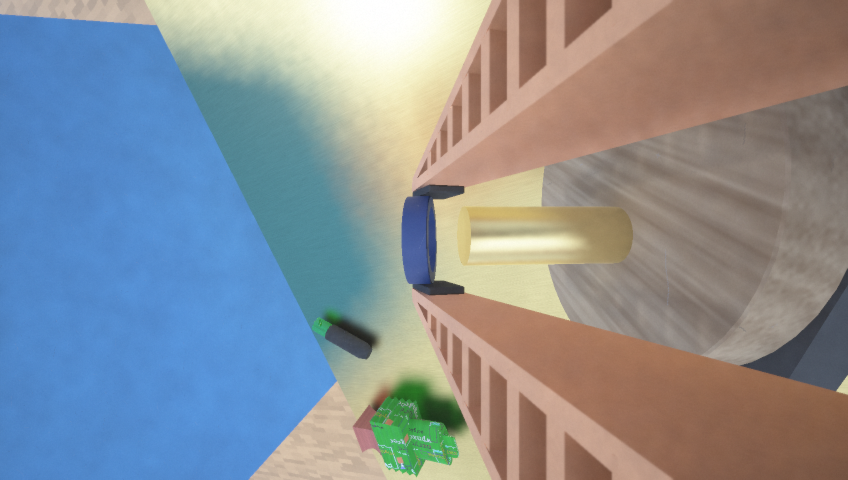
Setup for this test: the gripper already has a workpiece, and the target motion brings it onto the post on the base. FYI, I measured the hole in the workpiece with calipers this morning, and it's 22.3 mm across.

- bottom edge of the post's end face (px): (463, 265)
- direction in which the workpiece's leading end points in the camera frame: [0.99, -0.02, -0.13]
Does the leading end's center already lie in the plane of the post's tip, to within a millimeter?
no
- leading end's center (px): (432, 239)
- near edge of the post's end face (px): (471, 235)
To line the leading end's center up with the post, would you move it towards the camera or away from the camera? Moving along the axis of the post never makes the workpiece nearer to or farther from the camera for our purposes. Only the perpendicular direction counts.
away
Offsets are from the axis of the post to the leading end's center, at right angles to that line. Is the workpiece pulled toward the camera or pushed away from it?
pulled
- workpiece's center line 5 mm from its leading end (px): (417, 240)
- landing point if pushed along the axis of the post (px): (466, 239)
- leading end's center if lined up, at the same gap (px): (430, 236)
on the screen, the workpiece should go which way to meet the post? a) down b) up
b
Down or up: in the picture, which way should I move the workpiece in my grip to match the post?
up
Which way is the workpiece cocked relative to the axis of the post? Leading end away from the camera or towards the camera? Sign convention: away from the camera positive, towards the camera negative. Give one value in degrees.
-15
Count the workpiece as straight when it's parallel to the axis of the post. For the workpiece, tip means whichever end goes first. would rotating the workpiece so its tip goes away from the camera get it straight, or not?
yes
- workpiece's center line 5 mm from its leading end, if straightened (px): (417, 239)
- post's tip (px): (463, 235)
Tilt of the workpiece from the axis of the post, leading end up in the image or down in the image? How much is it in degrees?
1° up
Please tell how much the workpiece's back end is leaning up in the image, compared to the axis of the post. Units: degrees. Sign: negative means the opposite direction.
-1
